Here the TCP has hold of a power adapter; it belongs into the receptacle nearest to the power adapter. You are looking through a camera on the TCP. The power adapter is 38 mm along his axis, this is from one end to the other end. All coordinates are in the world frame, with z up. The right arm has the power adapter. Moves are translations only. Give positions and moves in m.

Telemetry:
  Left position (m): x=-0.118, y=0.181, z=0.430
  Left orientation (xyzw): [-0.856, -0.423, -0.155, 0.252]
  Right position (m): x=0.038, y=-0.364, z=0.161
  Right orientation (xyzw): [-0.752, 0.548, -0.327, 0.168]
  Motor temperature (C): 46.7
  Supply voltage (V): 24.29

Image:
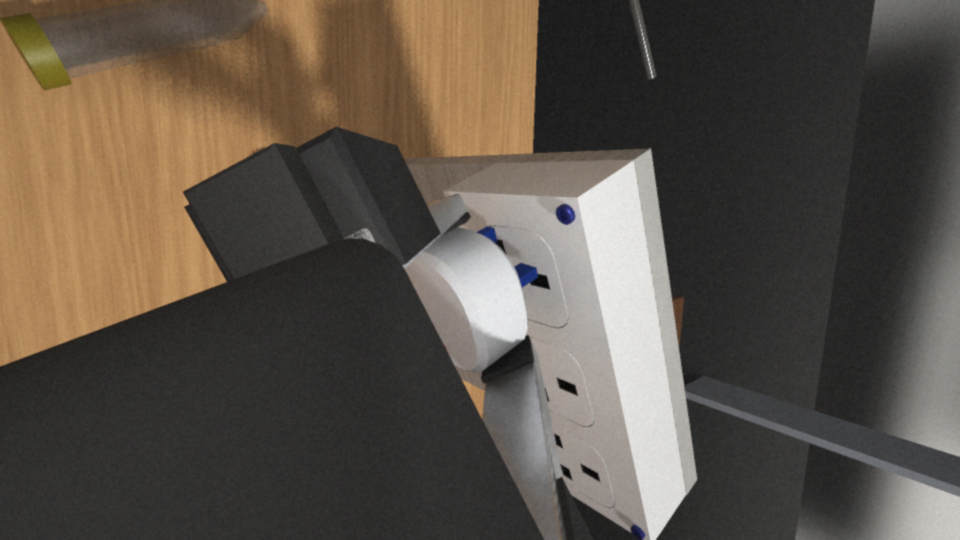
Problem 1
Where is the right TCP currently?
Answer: x=0.038, y=-0.364, z=0.161
